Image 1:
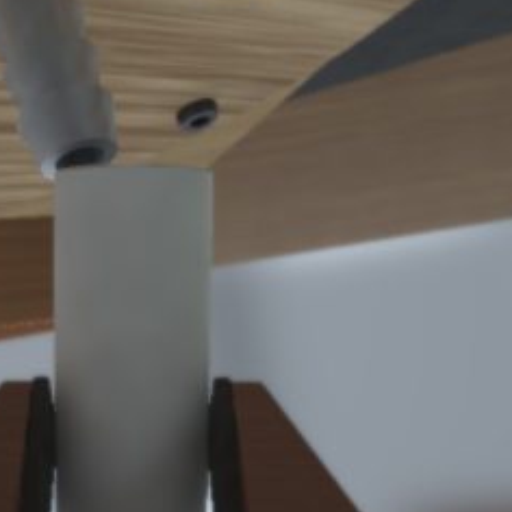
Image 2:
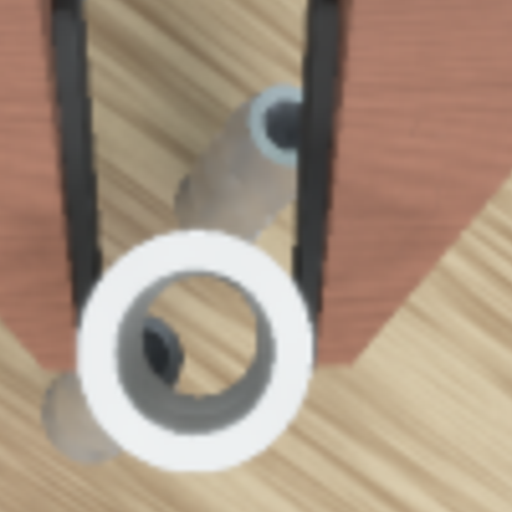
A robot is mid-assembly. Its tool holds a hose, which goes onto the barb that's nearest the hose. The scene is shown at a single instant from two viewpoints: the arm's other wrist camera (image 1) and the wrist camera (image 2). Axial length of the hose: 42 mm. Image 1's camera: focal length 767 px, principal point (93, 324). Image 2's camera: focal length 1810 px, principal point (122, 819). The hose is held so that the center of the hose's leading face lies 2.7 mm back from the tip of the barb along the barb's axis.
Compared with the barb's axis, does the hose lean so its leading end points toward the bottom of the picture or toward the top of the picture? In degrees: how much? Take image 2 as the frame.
Up, 19°
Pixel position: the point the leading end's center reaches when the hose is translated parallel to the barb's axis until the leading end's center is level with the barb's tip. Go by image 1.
(123, 142)
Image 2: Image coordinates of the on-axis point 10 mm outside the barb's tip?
(179, 314)
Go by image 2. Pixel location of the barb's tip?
(143, 355)
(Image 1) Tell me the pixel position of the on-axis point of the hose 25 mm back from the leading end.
(131, 479)
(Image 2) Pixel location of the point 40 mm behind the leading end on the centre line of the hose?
(195, 352)
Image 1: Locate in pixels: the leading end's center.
(133, 171)
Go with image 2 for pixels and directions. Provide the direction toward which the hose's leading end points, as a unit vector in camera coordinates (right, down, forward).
[0.05, -0.28, 0.96]
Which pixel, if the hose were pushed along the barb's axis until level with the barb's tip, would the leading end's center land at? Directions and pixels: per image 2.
(189, 347)
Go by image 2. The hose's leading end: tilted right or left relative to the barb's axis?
Right
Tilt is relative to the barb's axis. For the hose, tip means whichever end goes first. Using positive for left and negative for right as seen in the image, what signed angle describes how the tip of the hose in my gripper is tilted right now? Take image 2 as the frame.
-16°
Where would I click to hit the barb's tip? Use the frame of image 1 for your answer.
(79, 160)
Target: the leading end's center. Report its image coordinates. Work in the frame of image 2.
(199, 336)
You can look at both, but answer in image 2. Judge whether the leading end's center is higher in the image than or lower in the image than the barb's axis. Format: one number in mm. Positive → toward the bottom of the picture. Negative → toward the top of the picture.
-0.9
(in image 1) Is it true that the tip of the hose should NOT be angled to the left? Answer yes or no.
no
